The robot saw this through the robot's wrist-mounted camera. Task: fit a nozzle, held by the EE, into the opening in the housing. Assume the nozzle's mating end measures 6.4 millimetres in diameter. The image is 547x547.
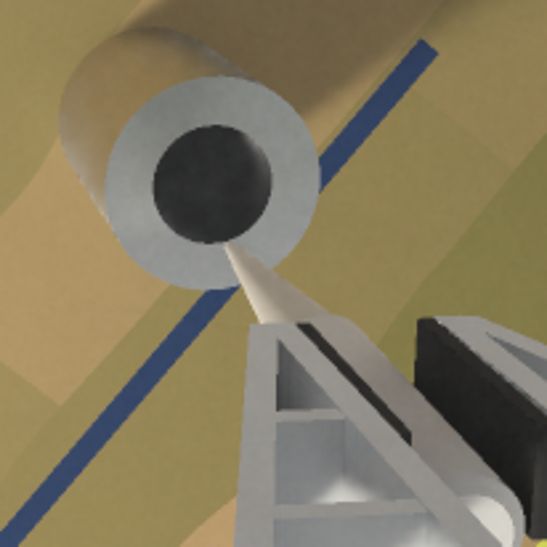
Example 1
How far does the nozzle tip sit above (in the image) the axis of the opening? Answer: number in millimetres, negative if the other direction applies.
-4.3
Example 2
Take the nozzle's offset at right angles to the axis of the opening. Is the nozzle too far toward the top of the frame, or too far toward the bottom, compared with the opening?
Too far toward the bottom
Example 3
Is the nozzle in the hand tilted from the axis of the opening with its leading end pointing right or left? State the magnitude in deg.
1° right
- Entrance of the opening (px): x=212, y=185
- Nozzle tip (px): x=231, y=247
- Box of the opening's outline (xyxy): [152, 125, 272, 243]
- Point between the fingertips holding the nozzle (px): x=361, y=368
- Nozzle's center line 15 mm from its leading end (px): x=260, y=283
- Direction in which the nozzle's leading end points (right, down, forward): [-0.03, -0.31, 0.95]
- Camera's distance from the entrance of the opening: 20.7 cm
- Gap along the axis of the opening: 10.1 mm
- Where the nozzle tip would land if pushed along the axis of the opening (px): x=211, y=225
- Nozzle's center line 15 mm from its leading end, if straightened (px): x=263, y=283
